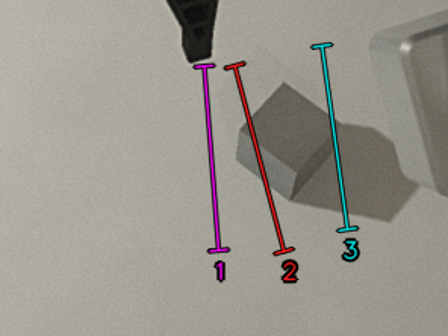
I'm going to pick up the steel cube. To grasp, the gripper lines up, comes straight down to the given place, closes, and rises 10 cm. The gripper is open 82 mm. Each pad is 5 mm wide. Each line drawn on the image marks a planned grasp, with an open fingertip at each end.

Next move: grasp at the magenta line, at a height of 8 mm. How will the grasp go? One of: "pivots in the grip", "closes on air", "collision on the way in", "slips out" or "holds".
closes on air
